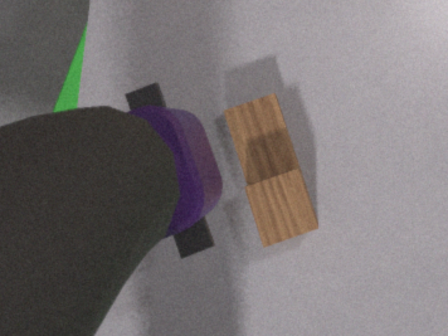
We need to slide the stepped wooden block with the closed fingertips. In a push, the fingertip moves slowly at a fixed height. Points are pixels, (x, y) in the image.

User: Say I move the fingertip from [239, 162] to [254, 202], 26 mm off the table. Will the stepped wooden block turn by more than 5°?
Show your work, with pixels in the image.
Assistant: In the image, it goes mostly down.
The center of mass is at [274, 178].
The push's line passes left of the center of mass.
Pushing down, left of the center of mass, turns it counterclockwise.
Answer: Yes.
